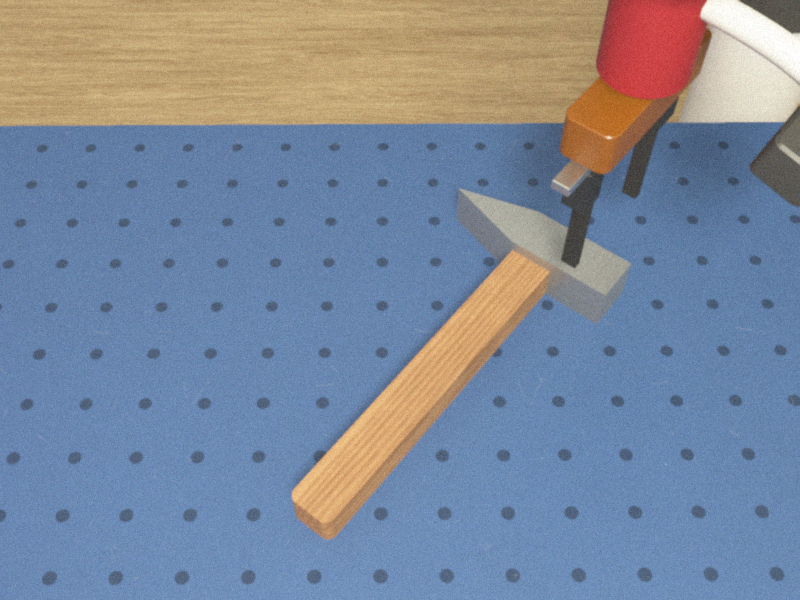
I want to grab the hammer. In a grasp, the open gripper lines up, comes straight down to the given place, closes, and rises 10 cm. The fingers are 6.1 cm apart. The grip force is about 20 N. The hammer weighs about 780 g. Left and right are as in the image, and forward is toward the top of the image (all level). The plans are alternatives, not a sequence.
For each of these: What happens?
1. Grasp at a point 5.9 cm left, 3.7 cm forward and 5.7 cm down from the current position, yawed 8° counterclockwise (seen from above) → It swings in the fingers, since they grip too far from its center of mass.
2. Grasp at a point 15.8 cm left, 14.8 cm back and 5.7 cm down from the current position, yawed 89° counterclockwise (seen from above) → It swings in the fingers, since they grip too far from its center of mass.
